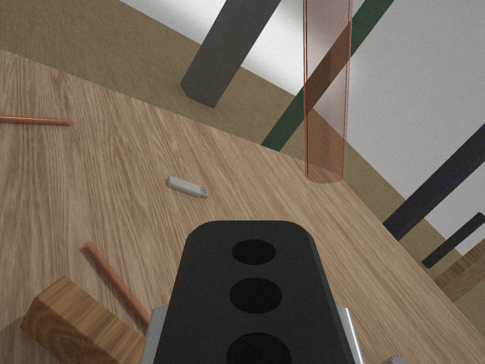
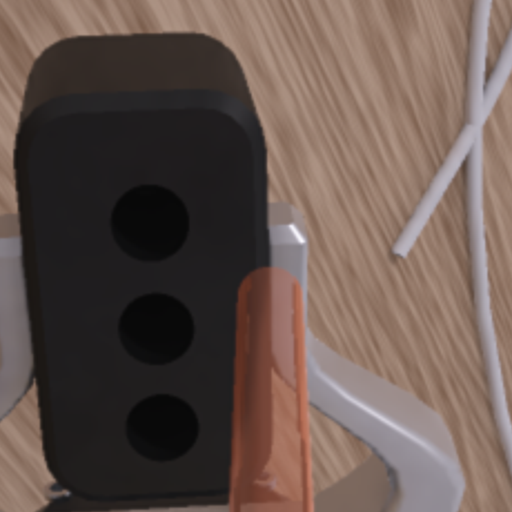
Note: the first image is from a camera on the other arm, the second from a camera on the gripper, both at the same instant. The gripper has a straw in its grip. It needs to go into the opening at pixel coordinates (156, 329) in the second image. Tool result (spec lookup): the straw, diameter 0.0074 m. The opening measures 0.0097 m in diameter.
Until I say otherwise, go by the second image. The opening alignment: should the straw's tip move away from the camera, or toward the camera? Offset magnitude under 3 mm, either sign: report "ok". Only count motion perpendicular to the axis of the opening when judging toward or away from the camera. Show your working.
The second image: tip at [270, 297], opening at [156, 329]
The first image: tip at [324, 174], opening at [255, 294]
Let g be the gap along the axis, d the offset away from the second image's camera, and s the offset to the right in the second image
s ≈ 14.1 mm
In the second image it looks -2.8 mm out along the axis: 0.35 g + 0.93 d - 0.09 s = -2.8
In the first image it looks 21.9 mm out along the axis: 0.75 g - 0.65 d + 0.1 s = 21.9
Solving: g = 19.5 mm, d = -9.0 mm
Answer: away
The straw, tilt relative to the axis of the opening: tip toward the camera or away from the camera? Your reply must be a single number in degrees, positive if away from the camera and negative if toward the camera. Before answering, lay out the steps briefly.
Tip at [270, 297]
30 mm back along its center line: [270, 415]
If it were straight, that would be at [297, 402]
The difference has a component of 9.1 px away from the camera
At about 9.42 px/mm, that's 9.1 / 9.42 = 1.0 mm
Its back end leans asin(1.0 / 30) = 2° that way, so its tip points toward the camera
Answer: -2
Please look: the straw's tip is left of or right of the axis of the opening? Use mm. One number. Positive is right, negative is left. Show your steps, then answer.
Tip at [270, 297], opening at [156, 329]
Gap along the axis ≈ 19.5 mm
Pushed straight in, it lands at [256, 244]
Its miss has a component of 112.2 px right
Scale that way ≈ 7.94 px/mm
Offset = 112.2 / 7.94 = 14.1 mm
Answer: 14.1
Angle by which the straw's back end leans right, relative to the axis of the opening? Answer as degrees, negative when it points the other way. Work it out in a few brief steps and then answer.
Tip at [270, 297]
30 mm back along its center line: [270, 415]
If it were straight, that would be at [297, 402]
The difference has a component of 27.7 px left
At about 10.23 px/mm, that's 27.7 / 10.23 = 2.7 mm
Its back end leans asin(2.7 / 30) = 5° that way, so its tip points right
Answer: -5
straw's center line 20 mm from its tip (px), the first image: [326, 64]
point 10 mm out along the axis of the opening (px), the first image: [256, 248]
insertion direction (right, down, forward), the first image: [0.00, 0.92, 0.40]
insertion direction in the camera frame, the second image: [-0.09, -0.51, 0.86]
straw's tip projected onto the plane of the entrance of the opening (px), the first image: [316, 260]
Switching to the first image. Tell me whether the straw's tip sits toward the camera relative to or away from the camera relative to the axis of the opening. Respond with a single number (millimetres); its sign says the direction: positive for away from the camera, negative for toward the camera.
12.3
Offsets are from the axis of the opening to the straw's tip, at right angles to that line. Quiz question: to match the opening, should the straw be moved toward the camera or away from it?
Toward it
